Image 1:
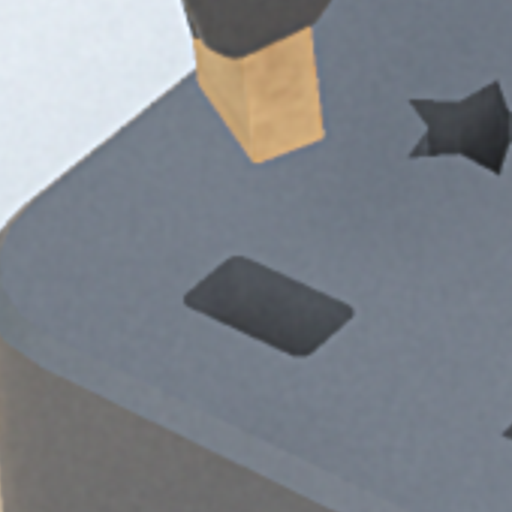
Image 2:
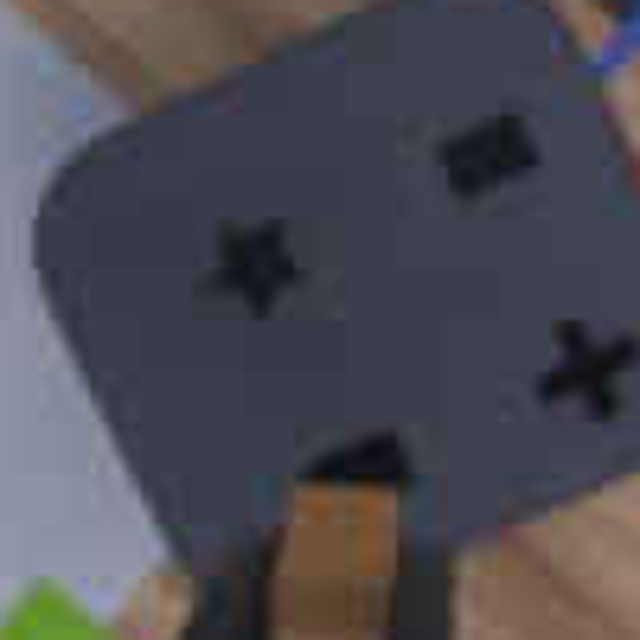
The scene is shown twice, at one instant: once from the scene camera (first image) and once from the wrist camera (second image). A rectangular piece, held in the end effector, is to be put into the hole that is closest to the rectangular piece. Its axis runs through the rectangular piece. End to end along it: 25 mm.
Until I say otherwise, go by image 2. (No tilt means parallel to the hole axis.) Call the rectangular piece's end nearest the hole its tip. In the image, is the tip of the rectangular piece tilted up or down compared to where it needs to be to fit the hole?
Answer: up
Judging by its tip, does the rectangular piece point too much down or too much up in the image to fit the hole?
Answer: up
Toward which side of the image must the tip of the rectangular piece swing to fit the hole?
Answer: Right
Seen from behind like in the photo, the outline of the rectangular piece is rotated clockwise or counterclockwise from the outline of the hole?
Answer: clockwise
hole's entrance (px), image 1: (268, 305)
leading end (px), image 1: (260, 108)
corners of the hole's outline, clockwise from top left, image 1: (176, 301), (234, 251), (360, 310), (303, 361)
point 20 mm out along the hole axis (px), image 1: (257, 65)
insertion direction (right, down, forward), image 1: [0.00, 0.82, 0.57]
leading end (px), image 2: (346, 513)
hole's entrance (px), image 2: (358, 475)
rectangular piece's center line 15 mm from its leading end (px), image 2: (337, 568)
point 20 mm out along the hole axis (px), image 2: (341, 521)
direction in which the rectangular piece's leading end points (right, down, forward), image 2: [-0.01, -0.20, 0.98]
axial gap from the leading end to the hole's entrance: 17 mm
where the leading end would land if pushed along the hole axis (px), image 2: (359, 475)
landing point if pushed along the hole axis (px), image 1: (269, 307)
